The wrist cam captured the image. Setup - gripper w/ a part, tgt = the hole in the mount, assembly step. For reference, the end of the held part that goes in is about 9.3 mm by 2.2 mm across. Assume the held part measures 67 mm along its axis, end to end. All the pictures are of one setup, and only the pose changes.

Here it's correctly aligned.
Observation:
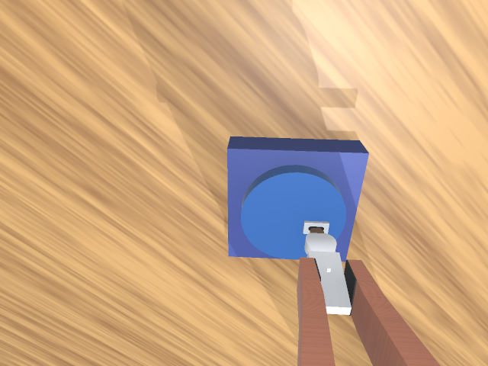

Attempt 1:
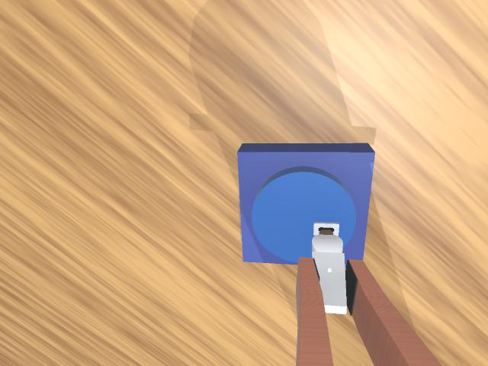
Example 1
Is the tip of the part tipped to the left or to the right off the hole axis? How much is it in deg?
Right, 3°

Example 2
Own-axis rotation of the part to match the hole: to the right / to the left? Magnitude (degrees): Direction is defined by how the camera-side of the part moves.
Right, 2°

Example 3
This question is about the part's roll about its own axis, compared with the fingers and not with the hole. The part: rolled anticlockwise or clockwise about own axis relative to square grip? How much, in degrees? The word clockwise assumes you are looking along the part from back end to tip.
Anticlockwise, 6°
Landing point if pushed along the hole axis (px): [325, 229]

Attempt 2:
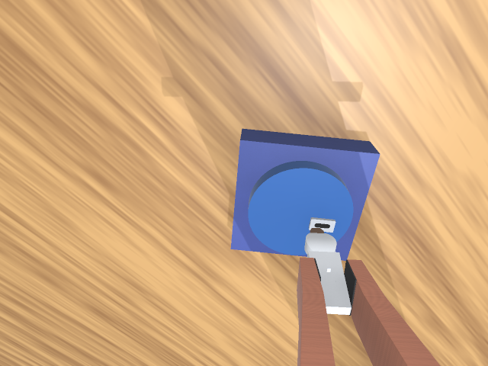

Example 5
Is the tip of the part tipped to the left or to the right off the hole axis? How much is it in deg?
0°

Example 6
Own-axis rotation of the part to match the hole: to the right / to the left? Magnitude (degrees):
Right, 4°

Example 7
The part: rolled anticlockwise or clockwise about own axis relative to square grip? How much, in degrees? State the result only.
0°
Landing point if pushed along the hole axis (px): [315, 226]

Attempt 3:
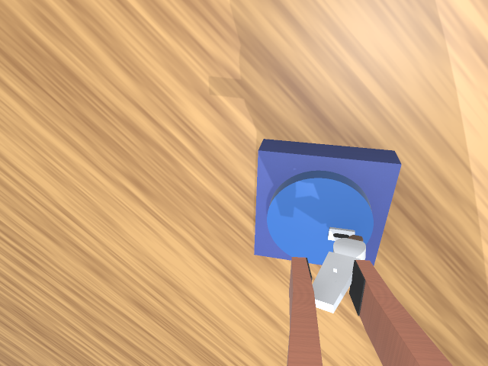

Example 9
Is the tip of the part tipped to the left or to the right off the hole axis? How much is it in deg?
Right, 20°

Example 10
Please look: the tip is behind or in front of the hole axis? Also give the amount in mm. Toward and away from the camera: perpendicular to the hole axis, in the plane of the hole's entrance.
In front, 1.1 mm

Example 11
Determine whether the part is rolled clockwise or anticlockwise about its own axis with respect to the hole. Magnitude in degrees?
Anticlockwise, 9°

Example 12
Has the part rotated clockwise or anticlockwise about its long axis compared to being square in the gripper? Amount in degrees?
Anticlockwise, 9°
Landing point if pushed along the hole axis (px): [356, 233]

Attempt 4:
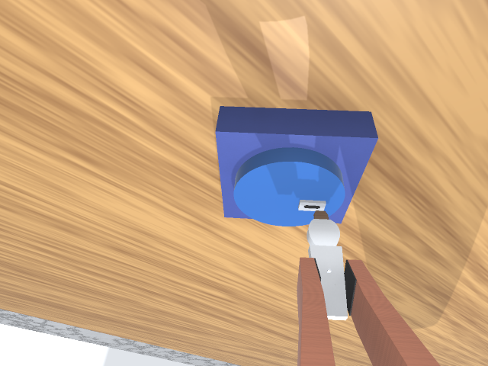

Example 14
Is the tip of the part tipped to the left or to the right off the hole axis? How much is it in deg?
Left, 1°

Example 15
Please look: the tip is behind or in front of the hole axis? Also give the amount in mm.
Behind, 1.3 mm
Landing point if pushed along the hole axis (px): [320, 207]

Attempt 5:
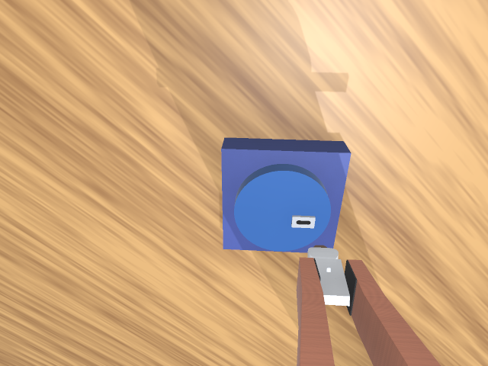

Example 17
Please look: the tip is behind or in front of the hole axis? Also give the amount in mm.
Behind, 7.8 mm

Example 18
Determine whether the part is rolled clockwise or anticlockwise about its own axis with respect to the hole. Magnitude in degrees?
Anticlockwise, 3°

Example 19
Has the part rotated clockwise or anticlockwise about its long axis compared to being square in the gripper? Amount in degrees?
Anticlockwise, 2°
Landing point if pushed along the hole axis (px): [315, 229]

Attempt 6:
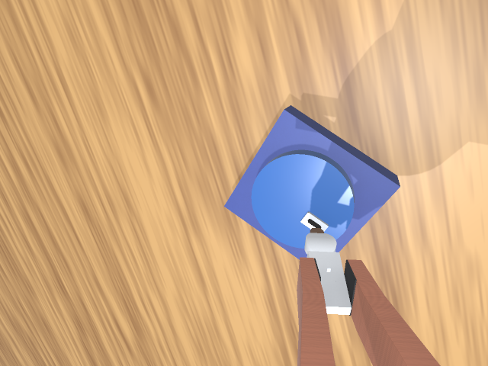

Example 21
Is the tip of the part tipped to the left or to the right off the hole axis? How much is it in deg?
Left, 17°

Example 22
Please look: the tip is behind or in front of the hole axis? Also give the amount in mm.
Behind, 0.9 mm

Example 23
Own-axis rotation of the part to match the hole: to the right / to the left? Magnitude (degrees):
Right, 28°

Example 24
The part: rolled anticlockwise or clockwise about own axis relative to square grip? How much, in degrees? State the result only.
0°
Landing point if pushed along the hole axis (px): [316, 226]

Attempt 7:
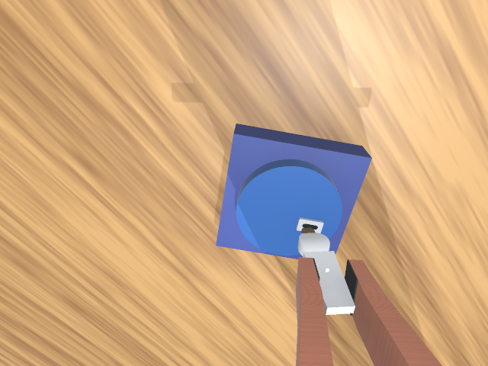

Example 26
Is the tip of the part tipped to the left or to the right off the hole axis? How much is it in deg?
Left, 7°

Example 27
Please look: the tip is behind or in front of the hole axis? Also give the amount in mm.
Behind, 0.7 mm

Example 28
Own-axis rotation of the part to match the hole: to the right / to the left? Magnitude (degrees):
Right, 9°

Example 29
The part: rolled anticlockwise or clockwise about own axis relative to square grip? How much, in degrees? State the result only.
0°
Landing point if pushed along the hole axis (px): [306, 228]
